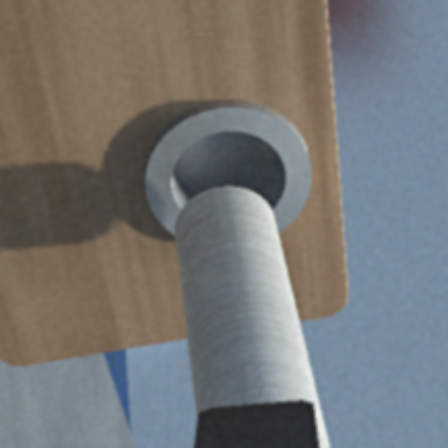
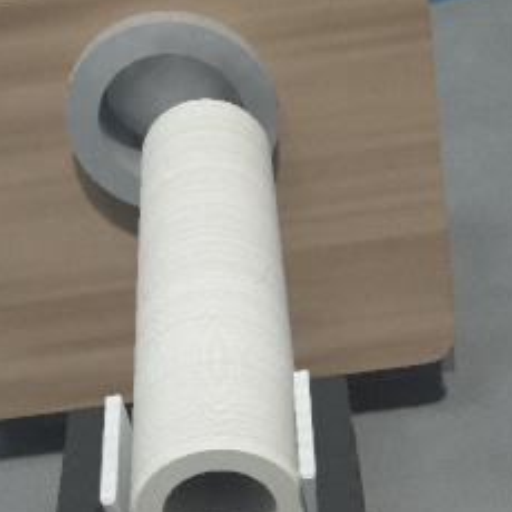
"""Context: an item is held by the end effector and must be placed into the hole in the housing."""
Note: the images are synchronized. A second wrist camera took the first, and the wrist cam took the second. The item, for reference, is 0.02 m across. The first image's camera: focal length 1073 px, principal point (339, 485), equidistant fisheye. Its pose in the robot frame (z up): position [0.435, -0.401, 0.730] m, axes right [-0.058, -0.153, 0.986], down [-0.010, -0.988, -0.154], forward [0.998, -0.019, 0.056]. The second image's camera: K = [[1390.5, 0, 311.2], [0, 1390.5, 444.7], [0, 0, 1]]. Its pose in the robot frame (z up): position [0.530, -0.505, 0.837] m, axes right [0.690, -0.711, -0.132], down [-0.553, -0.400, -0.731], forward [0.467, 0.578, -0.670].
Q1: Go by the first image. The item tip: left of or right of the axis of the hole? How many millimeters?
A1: Left, 2.1 mm
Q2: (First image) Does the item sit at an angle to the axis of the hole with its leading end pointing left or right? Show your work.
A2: Leading end at (224, 228)
30 mm back along its center line: (241, 324)
If it were straight, that would be at (236, 320)
The difference has a component of 4.6 px right
At about 5.63 px/mm, that's 4.6 / 5.63 = 0.8 mm
Its tail end leans asin(0.8 / 30) = 2° that way, so its leading end points left
Final answer: Left
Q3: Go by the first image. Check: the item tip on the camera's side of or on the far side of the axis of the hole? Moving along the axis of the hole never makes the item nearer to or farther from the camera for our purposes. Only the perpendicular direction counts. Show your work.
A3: The first image: leading end at (224, 228), hole at (228, 181)
The second image: leading end at (206, 158), hole at (172, 121)
Let g be the gap along the axis, d the offset away from the first image's camera, and s the offset to the right in the first image
s ≈ -2.1 mm
In the first image it looks 9.2 mm out along the axis: 0.51 g + 0.86 d + 0.01 s = 9.2
In the second image it looks 5.1 mm out along the axis: 0.49 g - 0.21 d - 0.85 s = 5.1
Solving: g = 9.1 mm, d = 5.4 mm
Final answer: Far side
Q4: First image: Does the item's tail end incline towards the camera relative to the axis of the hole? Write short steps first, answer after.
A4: If it were straight, the item would be seen about 33° from end-on
It's seen about 35° from end-on
Its tail end leans 35 - 33 = 2° away from the camera, so its leading end points towards the camera
Final answer: No
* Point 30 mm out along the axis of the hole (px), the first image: (240, 265)
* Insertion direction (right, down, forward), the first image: [-0.15, -0.73, 0.67]
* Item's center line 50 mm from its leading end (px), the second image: (213, 350)
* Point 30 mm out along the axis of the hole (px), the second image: (165, 226)
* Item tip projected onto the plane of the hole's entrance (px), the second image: (207, 129)
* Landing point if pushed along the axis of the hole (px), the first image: (221, 204)
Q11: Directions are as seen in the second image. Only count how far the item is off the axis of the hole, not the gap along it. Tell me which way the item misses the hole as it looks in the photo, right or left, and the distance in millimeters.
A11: Right, 5.6 millimeters
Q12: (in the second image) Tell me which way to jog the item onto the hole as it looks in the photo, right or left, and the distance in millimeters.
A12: Left, 5.6 millimeters
